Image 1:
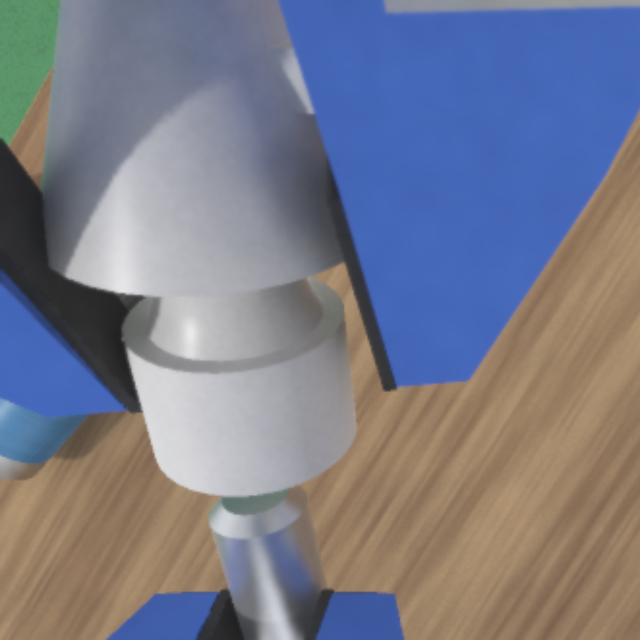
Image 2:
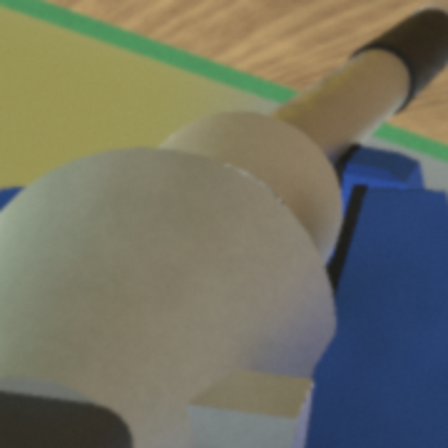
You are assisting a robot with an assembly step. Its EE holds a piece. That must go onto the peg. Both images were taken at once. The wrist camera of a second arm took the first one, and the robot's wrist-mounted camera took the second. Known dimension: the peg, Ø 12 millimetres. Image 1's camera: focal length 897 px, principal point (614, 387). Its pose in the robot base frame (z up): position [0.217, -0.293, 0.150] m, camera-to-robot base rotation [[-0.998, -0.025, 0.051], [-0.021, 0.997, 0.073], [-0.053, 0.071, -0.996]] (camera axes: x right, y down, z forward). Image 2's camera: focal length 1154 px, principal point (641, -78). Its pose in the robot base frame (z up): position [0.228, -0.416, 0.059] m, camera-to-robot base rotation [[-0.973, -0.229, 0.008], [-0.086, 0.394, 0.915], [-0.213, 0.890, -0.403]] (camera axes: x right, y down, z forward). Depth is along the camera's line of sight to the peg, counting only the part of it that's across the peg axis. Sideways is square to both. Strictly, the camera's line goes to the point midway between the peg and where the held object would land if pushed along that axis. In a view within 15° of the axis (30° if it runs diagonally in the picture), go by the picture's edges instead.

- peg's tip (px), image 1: (255, 495)
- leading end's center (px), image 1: (259, 435)
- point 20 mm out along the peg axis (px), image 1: (218, 357)
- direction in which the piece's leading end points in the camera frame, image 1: [-0.08, 0.82, 0.57]
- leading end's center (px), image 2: (242, 207)
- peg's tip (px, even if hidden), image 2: (250, 183)
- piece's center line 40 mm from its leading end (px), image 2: (96, 392)
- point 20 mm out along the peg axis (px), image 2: (182, 237)
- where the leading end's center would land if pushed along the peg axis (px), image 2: (268, 184)
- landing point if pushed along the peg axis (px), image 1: (273, 493)

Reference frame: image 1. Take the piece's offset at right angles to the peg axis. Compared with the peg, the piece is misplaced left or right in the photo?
Right

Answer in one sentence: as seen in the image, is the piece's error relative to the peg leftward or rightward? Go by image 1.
Its error is rightward.

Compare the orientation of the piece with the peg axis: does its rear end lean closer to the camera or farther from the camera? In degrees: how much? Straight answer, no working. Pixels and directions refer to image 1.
closer, 5°

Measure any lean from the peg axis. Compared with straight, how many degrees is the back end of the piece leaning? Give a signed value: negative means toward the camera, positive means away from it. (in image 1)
-5°

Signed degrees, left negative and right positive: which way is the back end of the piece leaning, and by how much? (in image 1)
+3°
